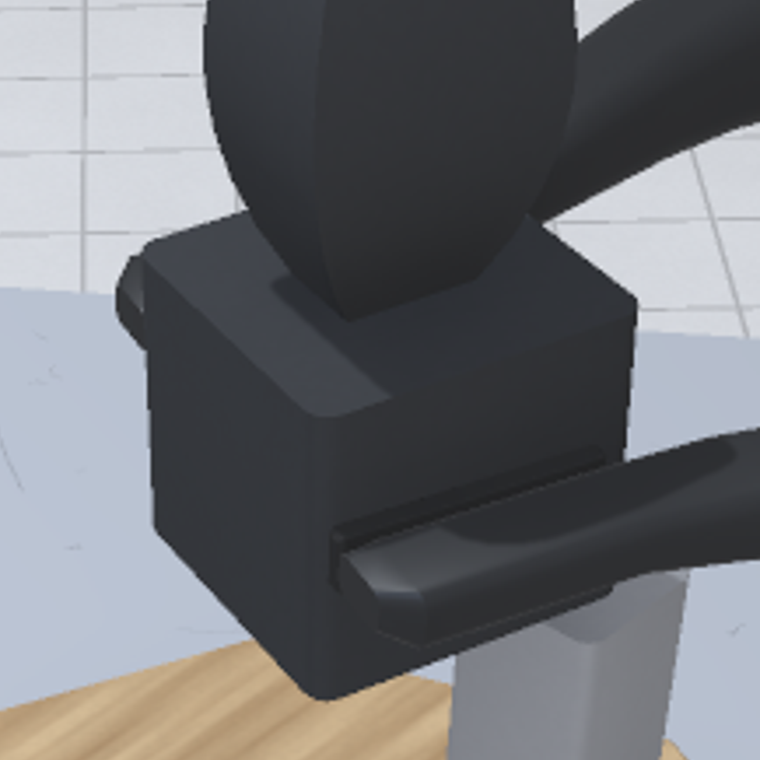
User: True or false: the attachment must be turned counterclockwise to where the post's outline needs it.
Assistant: True

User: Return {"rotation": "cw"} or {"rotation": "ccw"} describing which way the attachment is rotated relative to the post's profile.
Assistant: {"rotation": "cw"}

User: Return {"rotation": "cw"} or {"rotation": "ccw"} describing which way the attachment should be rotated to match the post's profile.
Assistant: {"rotation": "ccw"}

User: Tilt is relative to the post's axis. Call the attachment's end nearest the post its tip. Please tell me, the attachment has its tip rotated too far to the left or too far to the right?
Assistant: Too far to the right.

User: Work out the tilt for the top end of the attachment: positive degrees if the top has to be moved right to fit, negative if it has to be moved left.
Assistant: +1.9°

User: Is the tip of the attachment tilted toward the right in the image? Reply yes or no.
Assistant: yes

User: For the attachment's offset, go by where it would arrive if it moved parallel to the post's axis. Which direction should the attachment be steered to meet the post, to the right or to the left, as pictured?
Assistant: It should be steered to the right.

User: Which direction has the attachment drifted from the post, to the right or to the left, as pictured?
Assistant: It has drifted to the left.

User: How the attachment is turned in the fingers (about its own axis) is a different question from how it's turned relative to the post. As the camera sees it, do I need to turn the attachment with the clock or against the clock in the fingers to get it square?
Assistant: with
